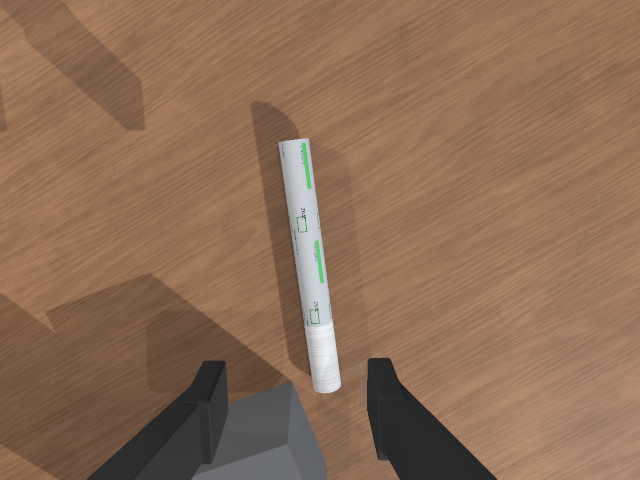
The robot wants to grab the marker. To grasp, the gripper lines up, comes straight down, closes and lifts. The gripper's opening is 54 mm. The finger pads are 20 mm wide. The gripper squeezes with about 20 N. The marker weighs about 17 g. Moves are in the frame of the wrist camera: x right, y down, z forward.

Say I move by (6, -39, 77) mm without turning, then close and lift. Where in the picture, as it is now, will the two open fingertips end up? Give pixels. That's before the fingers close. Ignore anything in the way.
(265, 273) and (363, 271)

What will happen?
It's held firmly, and lifts cleanly.

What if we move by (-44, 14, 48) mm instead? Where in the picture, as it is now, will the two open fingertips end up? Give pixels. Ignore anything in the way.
(158, 385) and (268, 383)
